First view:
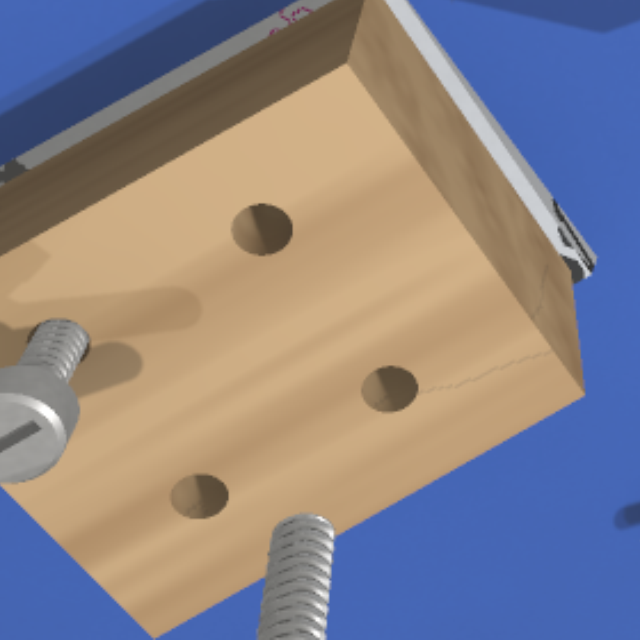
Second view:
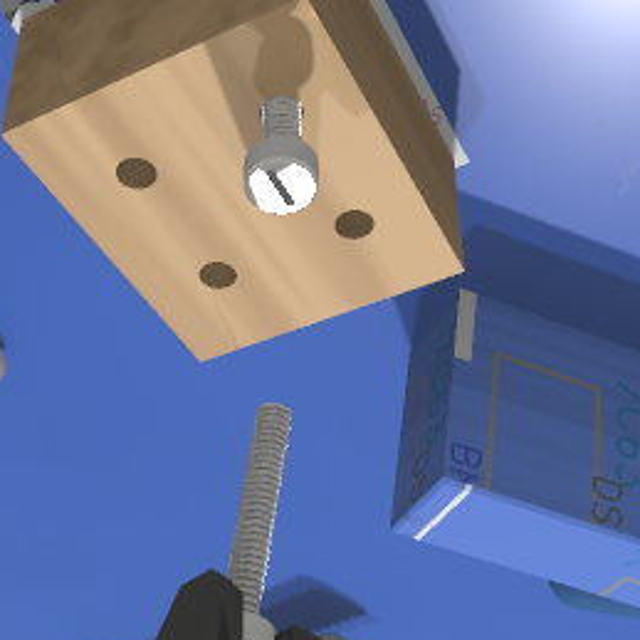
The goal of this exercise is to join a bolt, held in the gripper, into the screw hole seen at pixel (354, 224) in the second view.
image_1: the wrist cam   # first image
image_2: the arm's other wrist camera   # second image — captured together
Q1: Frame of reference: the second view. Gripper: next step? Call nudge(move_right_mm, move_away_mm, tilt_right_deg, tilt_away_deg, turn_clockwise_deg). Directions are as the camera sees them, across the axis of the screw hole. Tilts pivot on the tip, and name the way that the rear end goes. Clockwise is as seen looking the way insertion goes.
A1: nudge(9.2, -5.1, 8, -1, 0)
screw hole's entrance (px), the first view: (262, 229)
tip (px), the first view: (303, 533)
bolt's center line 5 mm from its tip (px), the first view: (295, 602)
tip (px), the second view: (274, 412)
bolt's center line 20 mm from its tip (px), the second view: (247, 570)
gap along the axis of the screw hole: 23.3 mm
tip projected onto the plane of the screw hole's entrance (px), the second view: (276, 257)
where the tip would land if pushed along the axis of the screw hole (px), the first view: (344, 320)
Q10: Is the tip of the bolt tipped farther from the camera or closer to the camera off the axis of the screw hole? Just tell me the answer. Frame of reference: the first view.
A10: closer
